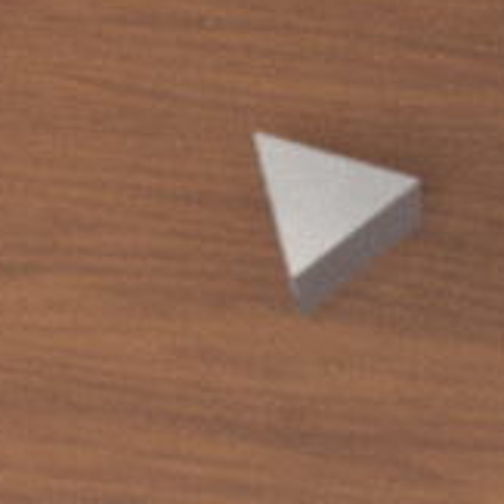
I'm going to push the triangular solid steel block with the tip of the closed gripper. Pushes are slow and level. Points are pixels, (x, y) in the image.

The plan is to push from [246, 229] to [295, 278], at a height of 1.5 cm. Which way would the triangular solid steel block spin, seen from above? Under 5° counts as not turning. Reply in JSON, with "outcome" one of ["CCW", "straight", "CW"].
{"outcome": "CCW"}
